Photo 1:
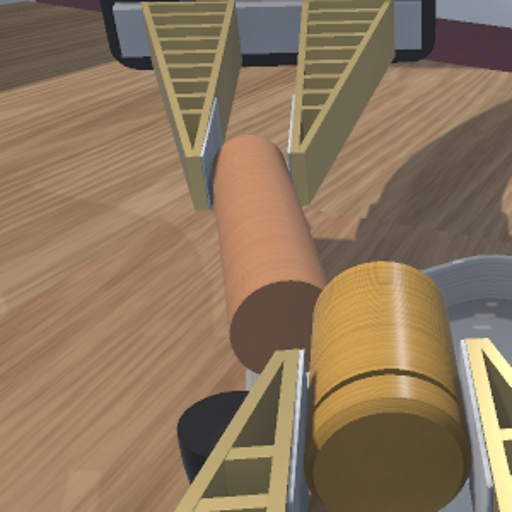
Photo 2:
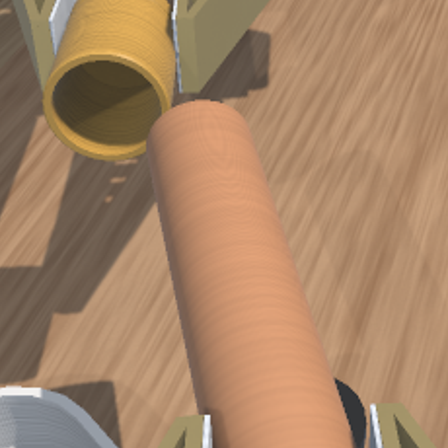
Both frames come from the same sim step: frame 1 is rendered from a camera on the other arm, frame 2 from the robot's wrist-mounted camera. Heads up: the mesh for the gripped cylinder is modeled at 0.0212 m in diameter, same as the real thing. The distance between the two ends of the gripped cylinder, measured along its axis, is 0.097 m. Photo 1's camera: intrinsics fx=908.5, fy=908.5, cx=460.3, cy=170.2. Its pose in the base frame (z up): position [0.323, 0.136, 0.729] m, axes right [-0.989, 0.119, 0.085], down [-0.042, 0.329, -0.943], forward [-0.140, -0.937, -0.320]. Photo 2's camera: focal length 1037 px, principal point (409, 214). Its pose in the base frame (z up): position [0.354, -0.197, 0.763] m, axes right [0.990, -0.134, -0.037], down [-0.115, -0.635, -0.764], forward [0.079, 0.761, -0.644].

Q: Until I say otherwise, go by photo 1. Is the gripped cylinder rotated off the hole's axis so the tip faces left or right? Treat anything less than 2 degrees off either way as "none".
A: right
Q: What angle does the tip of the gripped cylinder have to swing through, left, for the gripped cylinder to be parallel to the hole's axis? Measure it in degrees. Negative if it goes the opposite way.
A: 10
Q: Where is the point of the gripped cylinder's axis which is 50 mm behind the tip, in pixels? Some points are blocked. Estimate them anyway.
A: (263, 231)
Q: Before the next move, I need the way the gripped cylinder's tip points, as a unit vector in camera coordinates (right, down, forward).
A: [0.28, 0.32, -0.90]
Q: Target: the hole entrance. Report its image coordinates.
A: (380, 318)
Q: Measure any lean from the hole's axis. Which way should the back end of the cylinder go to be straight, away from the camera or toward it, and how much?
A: Toward the camera, 6 degrees.
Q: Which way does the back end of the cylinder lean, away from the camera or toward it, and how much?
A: Away from the camera, 6 degrees.
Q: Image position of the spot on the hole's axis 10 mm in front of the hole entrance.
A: (379, 289)
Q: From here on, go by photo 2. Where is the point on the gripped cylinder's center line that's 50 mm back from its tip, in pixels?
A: (244, 313)
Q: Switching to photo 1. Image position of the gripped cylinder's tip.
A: (286, 330)
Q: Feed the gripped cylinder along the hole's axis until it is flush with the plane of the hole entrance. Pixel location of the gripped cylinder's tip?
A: (284, 348)
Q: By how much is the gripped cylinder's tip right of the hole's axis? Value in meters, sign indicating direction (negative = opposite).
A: -0.0178
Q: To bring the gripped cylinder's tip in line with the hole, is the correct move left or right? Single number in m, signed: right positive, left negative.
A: 0.0178
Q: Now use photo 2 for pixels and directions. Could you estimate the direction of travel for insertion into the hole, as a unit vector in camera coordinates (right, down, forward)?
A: [-0.13, -0.56, 0.82]
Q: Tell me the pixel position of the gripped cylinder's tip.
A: (199, 144)
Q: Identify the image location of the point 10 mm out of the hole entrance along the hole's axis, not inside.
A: (101, 133)
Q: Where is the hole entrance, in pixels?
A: (106, 109)
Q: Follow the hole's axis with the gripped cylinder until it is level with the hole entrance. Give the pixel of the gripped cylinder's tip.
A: (200, 130)
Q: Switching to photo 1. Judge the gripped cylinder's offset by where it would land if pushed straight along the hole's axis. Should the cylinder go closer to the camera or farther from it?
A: Closer
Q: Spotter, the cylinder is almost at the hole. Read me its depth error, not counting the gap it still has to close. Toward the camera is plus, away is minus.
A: -6.9 mm
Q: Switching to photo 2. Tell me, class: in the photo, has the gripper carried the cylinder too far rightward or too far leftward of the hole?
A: It has carried it too far rightward.
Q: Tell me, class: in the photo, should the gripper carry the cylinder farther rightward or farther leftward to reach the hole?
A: It should carry it farther leftward.
